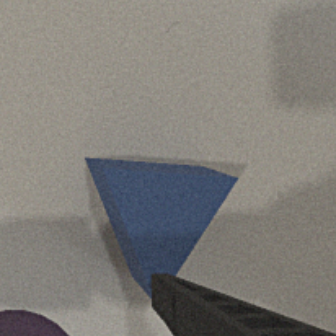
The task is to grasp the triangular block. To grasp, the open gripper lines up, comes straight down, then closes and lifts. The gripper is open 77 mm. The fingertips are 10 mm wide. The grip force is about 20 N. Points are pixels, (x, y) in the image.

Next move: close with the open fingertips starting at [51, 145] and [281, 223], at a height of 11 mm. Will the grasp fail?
No.
